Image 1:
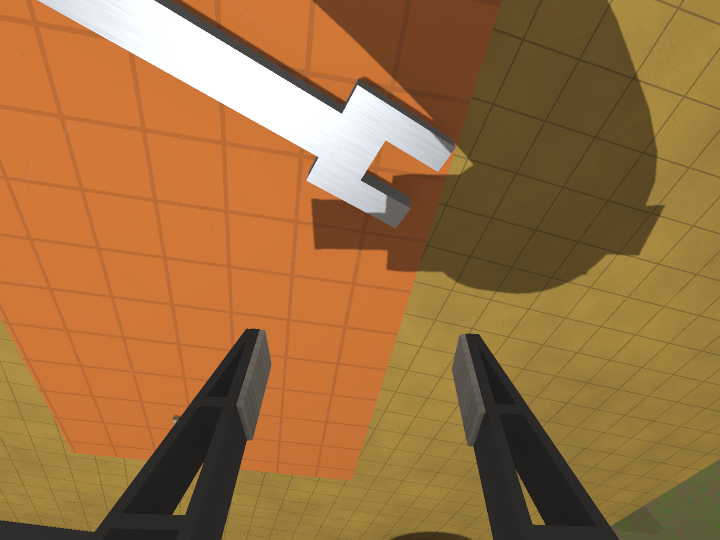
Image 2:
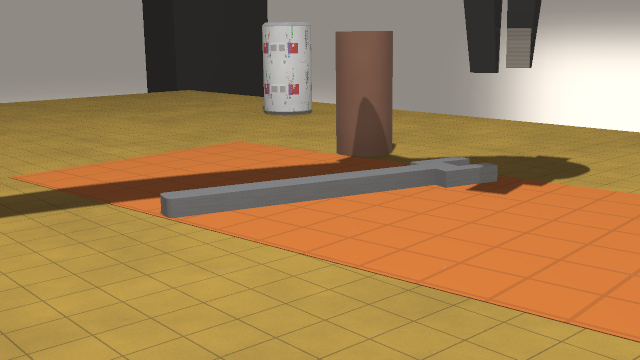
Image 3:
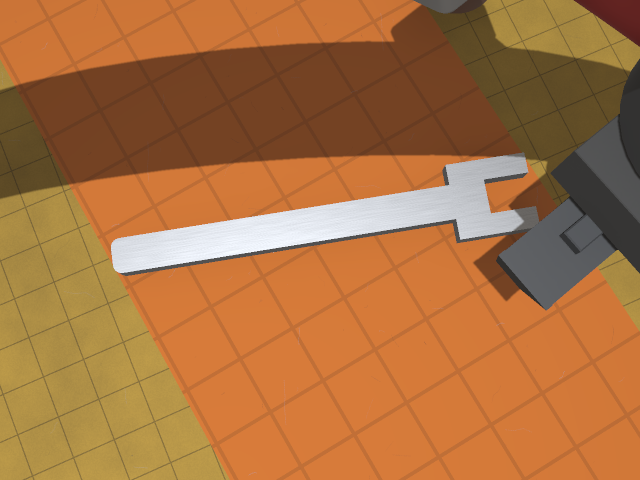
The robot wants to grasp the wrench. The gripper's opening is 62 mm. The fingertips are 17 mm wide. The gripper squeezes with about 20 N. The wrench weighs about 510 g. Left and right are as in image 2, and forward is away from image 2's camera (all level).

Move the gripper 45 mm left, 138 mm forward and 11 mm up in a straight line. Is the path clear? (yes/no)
yes
